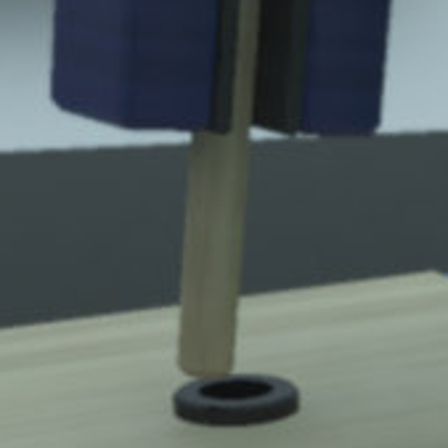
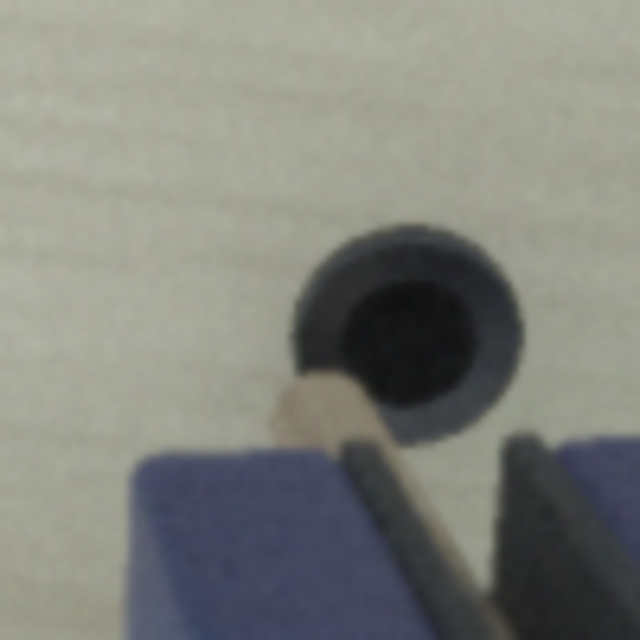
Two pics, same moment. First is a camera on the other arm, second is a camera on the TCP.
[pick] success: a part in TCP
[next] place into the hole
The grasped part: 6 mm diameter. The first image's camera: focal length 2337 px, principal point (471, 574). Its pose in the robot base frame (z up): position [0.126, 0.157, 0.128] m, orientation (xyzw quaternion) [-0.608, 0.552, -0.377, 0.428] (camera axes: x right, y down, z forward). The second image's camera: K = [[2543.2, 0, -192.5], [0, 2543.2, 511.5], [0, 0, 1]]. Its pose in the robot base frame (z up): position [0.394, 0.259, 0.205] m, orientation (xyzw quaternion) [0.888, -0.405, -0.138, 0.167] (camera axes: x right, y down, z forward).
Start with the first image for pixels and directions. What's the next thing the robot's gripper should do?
Swing the part's tail end 7 degrees left and 3 degrees toward the camera, pivoting on its tip. Shift the part 3.2 mm right and 5.5 mm away from the camera. Then guide it straight in.
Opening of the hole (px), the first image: (235, 389)
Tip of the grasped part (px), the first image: (204, 374)
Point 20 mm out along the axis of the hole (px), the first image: (226, 206)
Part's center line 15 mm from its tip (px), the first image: (214, 232)
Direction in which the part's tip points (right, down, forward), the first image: [-0.10, 0.96, 0.28]
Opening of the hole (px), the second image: (408, 344)
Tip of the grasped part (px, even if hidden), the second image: (317, 415)
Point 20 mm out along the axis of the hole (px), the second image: (447, 476)
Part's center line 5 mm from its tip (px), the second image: (335, 447)
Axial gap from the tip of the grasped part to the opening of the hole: 3.4 mm
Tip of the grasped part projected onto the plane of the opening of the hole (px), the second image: (313, 394)
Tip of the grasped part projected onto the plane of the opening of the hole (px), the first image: (206, 405)

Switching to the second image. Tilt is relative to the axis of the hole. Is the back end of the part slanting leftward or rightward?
It slants rightward.
